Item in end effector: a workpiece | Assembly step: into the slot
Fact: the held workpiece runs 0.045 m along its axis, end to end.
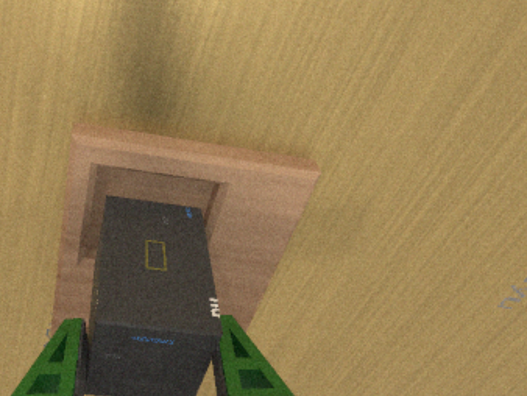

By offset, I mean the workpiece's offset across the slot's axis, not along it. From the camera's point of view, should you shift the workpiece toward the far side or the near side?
The near side
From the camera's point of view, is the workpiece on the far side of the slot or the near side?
The far side
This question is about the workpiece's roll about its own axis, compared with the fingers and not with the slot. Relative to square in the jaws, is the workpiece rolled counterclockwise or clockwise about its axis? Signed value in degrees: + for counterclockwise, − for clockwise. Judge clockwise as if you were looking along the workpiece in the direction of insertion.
-12
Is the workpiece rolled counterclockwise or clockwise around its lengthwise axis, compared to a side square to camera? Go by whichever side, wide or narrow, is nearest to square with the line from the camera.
Clockwise
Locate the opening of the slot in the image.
[148, 227]
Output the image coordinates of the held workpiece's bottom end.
[145, 236]
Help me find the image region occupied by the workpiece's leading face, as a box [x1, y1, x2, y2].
[96, 195, 198, 272]
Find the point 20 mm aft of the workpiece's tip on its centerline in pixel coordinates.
[146, 286]
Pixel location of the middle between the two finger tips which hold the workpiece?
[148, 330]
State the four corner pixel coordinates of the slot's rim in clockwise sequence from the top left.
[97, 170], [221, 188], [191, 275], [83, 262]
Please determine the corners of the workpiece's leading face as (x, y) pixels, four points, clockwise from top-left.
[107, 195], [198, 208], [178, 272], [96, 262]
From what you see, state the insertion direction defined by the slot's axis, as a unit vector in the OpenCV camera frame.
[-0.01, -0.60, 0.80]
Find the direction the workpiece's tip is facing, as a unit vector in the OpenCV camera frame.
[-0.01, -0.60, 0.80]
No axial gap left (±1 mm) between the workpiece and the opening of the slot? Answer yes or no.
Yes
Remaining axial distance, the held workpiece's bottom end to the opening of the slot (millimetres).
0.2 mm
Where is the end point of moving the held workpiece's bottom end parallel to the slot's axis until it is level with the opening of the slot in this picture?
[145, 236]
